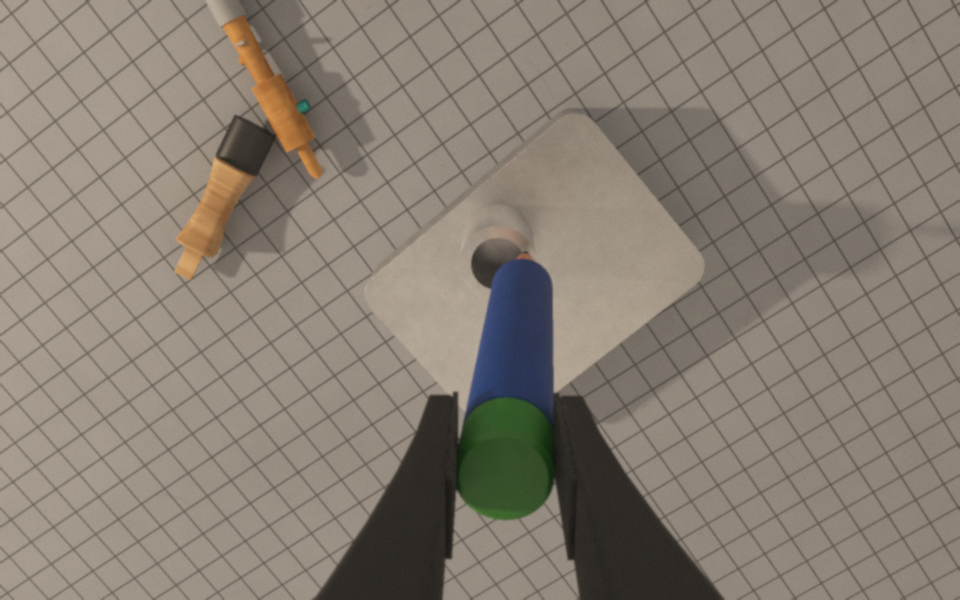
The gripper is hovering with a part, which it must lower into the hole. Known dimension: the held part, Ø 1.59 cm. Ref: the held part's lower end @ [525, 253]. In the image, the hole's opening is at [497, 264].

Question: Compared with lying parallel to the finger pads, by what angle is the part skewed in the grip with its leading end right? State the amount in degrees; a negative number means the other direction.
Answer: 4
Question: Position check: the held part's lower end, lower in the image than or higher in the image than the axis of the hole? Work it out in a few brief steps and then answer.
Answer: Leading end at [525, 253], hole at [497, 264]
Gap along the axis ≈ 2.9 mm
Pushed straight in, it lands at [525, 251]
Its miss has a component of 13.0 px up in the image
Scale that way ≈ 3.22 px/mm
Offset = 13.0 / 3.22 = 4.0 mm
Answer: higher
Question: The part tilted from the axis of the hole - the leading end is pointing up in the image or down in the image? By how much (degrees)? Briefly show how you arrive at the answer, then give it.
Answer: Leading end at [525, 253]
50 mm back along its center line: [520, 302]
If it were straight, that would be at [530, 299]
The difference has a component of 2.7 px down in the image
At about 3.86 px/mm, that's 2.7 / 3.86 = 0.7 mm
Its rear end leans asin(0.7 / 50) = 1° that way, so its leading end points up in the image
Answer: up, 1°
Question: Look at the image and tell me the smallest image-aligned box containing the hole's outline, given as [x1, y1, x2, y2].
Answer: [470, 237, 524, 290]
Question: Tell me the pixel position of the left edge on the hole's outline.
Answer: [470, 264]
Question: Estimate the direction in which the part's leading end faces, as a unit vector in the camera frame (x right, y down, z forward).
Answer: [0.07, -0.29, 0.95]
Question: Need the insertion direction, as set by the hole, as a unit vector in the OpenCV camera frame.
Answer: [0.02, -0.28, 0.96]
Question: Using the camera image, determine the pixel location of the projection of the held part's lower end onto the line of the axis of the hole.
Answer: [497, 266]
